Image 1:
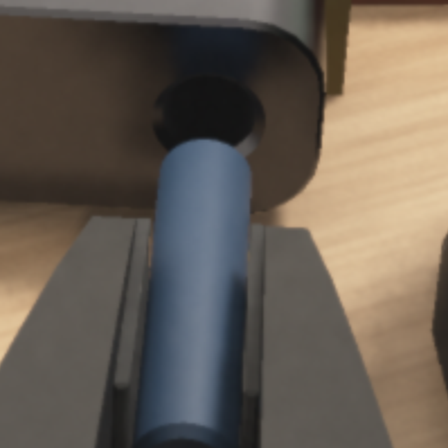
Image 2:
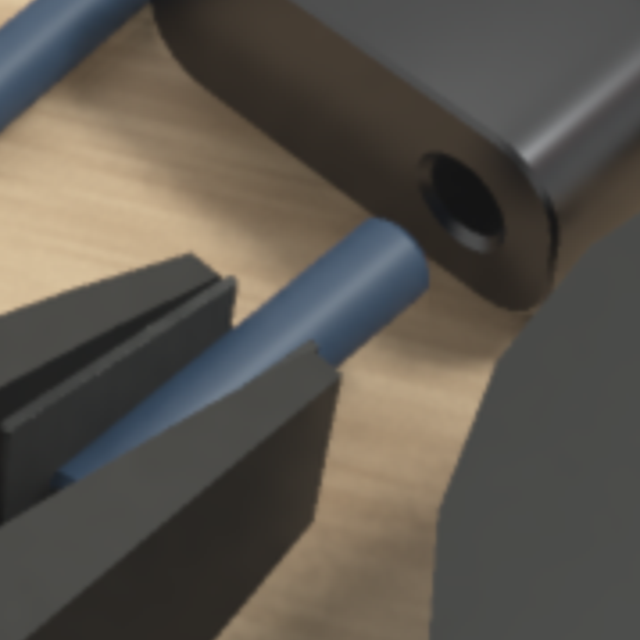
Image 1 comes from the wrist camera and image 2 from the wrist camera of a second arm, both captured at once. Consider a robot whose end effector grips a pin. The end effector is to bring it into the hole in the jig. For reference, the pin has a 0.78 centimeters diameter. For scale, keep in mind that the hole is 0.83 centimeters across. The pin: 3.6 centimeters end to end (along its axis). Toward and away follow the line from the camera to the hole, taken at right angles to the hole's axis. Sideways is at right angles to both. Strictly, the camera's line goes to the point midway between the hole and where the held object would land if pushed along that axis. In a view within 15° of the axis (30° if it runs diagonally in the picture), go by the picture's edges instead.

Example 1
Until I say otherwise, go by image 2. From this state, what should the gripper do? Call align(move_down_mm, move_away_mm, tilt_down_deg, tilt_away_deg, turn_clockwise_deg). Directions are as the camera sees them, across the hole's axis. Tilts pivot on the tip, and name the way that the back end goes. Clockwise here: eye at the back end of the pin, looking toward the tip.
align(-0.1, 0.1, 0, 0, 0)
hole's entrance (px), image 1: [208, 120]
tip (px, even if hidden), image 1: [205, 171]
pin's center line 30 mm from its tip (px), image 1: [188, 413]
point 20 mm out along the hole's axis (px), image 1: [197, 263]
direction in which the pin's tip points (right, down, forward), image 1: [0.05, -0.60, 0.80]
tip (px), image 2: [400, 252]
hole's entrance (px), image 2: [460, 202]
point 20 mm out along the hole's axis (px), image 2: [296, 338]
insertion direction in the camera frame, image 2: [0.70, -0.47, 0.54]
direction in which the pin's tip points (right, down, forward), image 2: [0.70, -0.47, 0.54]
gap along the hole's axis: 7.6 mm
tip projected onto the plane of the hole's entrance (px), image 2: [461, 202]
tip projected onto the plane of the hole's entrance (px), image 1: [209, 120]
